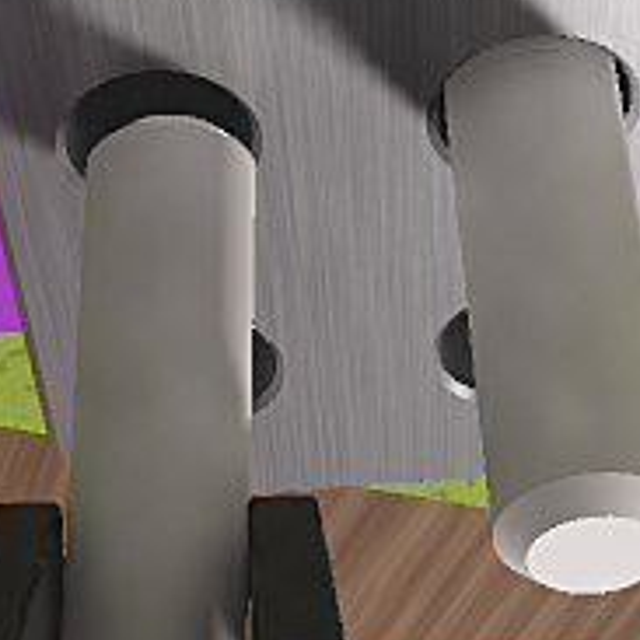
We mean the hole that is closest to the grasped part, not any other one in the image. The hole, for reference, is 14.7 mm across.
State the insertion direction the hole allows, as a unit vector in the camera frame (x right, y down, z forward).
[0.03, -0.81, 0.59]
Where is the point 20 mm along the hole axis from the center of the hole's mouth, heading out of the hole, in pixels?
x=159, y=344
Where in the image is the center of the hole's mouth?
x=158, y=145
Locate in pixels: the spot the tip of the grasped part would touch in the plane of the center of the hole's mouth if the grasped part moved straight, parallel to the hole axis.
x=171, y=138
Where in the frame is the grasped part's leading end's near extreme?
x=171, y=114
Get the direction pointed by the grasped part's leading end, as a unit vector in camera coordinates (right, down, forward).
[0.06, -0.90, 0.44]
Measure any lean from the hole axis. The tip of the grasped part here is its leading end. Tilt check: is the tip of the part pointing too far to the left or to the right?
right
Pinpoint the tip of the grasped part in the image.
x=171, y=147
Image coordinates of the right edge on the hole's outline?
x=253, y=144
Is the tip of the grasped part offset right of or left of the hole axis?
Right
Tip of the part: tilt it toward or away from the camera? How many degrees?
Away, 10.3°
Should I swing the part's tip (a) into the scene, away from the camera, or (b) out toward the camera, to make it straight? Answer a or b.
a
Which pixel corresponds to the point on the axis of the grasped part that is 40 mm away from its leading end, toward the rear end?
x=153, y=629
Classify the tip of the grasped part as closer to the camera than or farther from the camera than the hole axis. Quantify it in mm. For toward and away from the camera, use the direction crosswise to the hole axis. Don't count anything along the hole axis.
Closer, 1 mm
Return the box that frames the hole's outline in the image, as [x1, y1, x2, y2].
[64, 76, 253, 210]
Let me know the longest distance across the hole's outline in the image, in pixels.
189 px
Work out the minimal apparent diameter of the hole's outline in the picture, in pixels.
133 px
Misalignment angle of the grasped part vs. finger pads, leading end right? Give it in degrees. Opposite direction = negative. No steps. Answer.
2.5
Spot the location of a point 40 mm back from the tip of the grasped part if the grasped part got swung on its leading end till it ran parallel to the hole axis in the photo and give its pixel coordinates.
x=175, y=580
